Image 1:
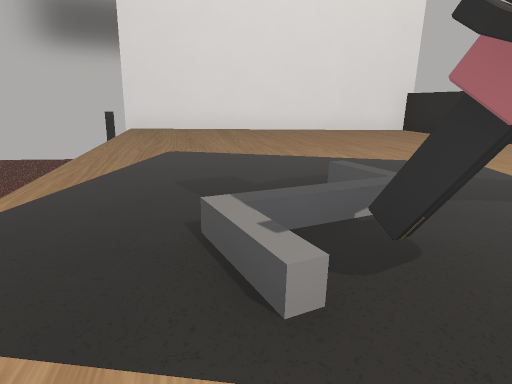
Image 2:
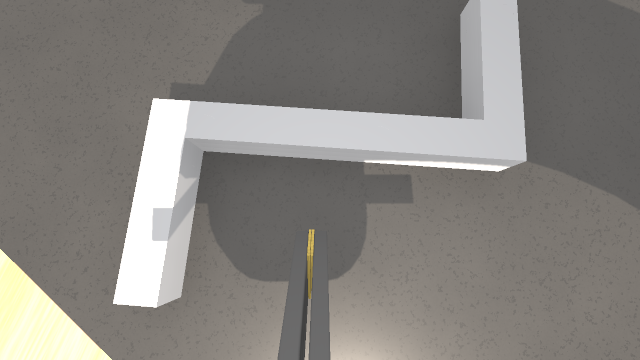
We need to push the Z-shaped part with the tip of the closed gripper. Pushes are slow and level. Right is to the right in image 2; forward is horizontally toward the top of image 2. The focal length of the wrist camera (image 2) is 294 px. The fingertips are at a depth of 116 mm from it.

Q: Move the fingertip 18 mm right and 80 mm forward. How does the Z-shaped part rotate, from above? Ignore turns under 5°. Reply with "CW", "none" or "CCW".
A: none

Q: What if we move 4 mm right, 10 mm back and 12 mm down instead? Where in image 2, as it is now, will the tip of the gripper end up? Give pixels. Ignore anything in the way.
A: [323, 271]

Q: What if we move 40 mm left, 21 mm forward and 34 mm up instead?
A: [173, 182]

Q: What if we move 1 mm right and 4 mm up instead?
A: [314, 250]
